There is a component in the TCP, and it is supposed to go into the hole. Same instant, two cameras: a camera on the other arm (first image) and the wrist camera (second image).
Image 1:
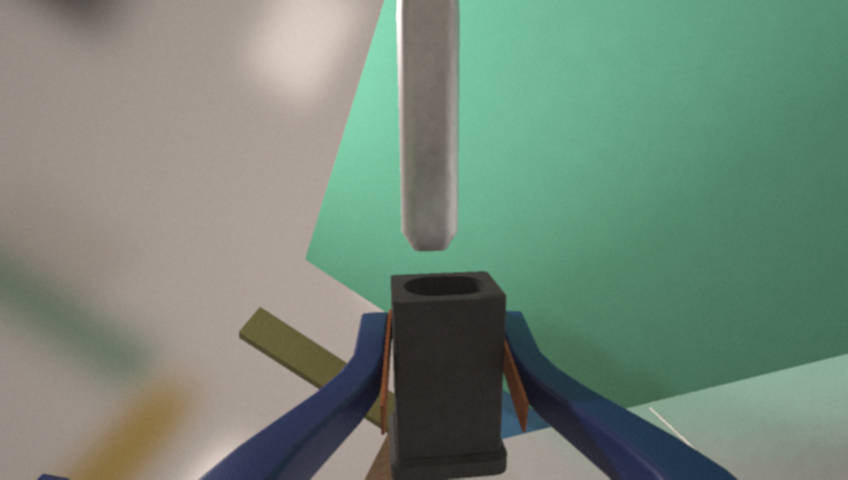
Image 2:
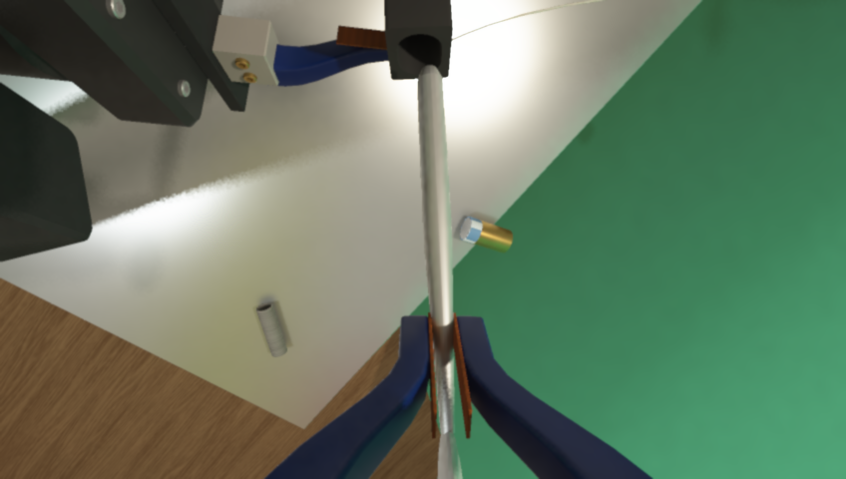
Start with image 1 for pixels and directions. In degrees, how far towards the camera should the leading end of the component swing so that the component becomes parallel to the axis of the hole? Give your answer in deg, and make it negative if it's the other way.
0

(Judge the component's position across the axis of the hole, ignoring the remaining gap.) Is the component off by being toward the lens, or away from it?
Away from the lens, 1.9 mm.

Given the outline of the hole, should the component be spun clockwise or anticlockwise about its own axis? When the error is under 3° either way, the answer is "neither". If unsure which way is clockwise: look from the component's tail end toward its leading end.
neither

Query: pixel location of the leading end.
(430, 248)

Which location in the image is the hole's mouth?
(444, 285)

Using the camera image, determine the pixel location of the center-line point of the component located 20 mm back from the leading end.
(429, 154)

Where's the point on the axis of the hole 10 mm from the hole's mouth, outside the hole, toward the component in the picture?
(444, 240)

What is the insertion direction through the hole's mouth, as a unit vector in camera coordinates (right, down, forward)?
[0.01, 0.97, 0.25]

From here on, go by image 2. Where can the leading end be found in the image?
(429, 73)

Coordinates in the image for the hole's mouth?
(419, 55)

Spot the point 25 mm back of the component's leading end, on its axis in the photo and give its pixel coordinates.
(433, 159)

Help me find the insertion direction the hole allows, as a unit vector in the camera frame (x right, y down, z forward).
[-0.04, -0.98, 0.21]

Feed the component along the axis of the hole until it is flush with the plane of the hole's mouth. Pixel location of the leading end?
(427, 48)

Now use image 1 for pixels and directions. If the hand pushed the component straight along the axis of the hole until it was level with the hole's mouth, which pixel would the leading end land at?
(430, 282)
